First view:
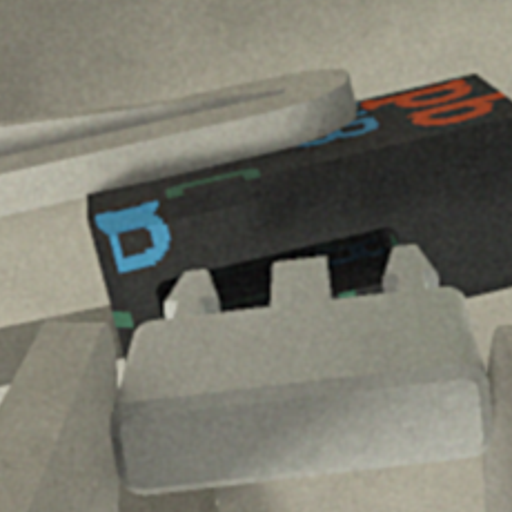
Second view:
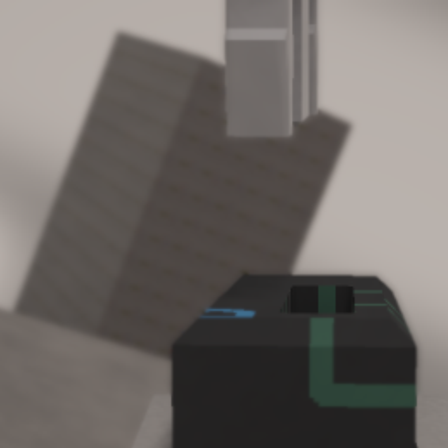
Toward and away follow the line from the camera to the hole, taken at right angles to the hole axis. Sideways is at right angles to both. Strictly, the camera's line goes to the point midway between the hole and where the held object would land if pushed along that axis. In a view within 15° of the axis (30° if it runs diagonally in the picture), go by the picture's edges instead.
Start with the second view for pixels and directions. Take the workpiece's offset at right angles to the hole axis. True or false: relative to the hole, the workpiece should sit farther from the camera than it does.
False
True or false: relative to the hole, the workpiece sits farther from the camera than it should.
True
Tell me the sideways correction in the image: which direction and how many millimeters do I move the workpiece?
Right, 4 mm
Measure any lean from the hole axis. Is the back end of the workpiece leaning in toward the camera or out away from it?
toward
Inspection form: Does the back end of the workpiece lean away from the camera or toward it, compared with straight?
The back end leans 7° toward the camera.
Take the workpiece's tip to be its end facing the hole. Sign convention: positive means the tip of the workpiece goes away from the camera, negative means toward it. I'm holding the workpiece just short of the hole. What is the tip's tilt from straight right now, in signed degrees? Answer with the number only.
7
